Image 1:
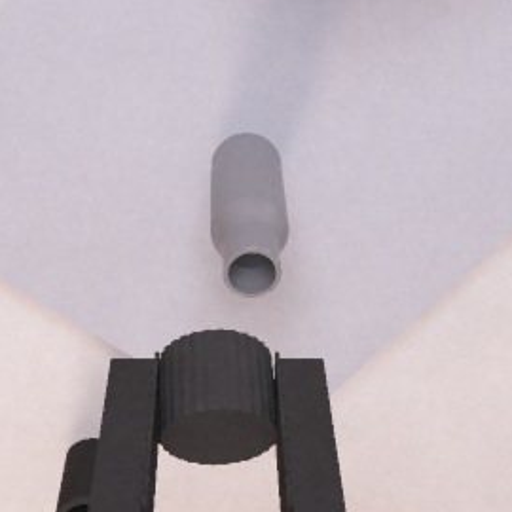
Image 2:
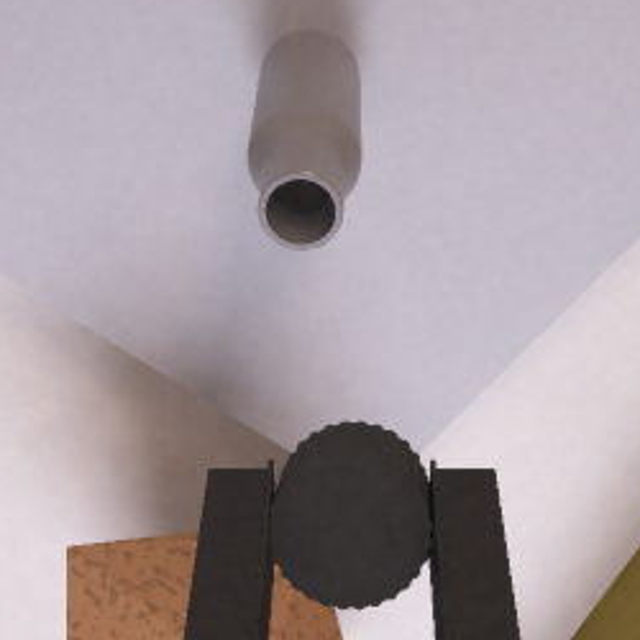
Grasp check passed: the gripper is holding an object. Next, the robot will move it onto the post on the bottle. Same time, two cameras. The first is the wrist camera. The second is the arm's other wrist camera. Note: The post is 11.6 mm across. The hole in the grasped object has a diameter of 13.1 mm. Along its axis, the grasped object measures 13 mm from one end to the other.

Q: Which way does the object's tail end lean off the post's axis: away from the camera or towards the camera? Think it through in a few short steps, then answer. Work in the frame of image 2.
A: Leading end at (354, 493)
10 mm back along its center line: (350, 524)
If it were straight, that would be at (354, 552)
The difference has a component of 24.3 px towards the camera
At about 7.17 px/mm, that's 24.3 / 7.17 = 3.4 mm
Its tail end leans asin(3.4 / 10) = 20° that way, so its leading end points away from the camera
Answer: towards

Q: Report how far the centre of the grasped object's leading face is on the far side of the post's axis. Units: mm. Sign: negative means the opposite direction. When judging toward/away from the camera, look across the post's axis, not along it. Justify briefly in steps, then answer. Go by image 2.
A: Image 2: leading end at (354, 493), post at (300, 212)
Image 1: leading end at (215, 361), post at (252, 273)
Let g be the gap along the axis, d the offset away from image 2's camera, and s the offset to the right in image 2
s ≈ 7.7 mm
In image 2 it looks 30.3 mm out along the axis: 0.44 g + 0.9 d - 0.05 s = 30.3
In image 1 it looks 12.7 mm out along the axis: 0.53 g - 0.84 d - 0.09 s = 12.7
Solving: g = 44.7 mm, d = 12.2 mm
Answer: 12.2
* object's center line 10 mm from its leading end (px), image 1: (217, 419)
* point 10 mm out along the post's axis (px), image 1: (253, 301)
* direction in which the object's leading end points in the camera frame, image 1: [-0.04, -0.86, 0.52]
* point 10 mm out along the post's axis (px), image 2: (298, 247)
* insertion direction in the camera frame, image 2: [0.00, -0.63, 0.77]
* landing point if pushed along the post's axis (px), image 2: (353, 294)
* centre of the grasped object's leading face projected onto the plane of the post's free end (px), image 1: (215, 217)
